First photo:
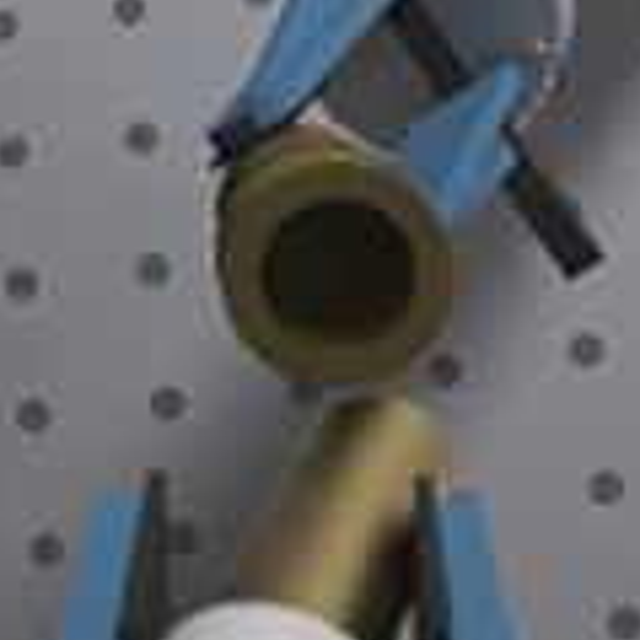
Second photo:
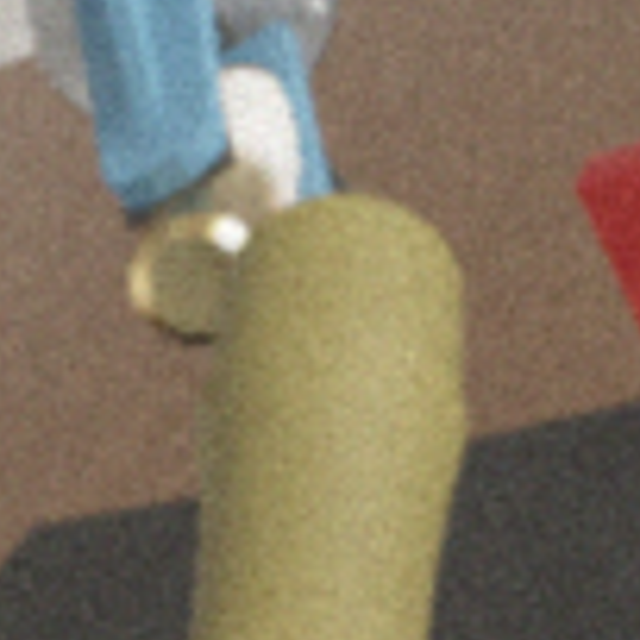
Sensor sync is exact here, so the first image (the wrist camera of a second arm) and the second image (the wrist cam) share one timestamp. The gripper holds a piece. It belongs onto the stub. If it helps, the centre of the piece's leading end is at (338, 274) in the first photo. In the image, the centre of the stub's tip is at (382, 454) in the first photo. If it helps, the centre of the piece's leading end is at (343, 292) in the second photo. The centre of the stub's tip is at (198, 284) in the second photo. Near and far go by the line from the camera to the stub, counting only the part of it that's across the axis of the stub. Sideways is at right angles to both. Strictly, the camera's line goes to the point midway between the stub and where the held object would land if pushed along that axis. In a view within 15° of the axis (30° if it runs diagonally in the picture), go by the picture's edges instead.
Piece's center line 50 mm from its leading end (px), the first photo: (314, 232)
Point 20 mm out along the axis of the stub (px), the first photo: (416, 377)
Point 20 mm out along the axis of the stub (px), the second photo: (187, 326)
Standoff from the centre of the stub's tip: 13 mm
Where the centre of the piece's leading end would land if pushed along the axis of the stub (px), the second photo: (342, 266)
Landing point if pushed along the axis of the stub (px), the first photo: (311, 319)
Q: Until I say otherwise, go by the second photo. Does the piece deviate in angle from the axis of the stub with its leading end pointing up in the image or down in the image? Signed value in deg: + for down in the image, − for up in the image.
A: -21
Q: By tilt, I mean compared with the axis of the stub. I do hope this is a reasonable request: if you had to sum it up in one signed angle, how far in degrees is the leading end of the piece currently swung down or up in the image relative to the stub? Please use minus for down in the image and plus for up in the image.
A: +21°
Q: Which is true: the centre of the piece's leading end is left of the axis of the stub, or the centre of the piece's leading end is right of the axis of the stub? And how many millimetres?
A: Right, 16 mm
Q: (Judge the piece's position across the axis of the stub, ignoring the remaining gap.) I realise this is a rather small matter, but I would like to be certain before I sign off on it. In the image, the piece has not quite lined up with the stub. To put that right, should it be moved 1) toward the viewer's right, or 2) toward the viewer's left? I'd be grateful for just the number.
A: 2
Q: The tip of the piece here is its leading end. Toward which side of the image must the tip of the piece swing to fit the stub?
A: Left
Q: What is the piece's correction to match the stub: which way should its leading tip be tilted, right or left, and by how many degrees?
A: Left, 3 degrees
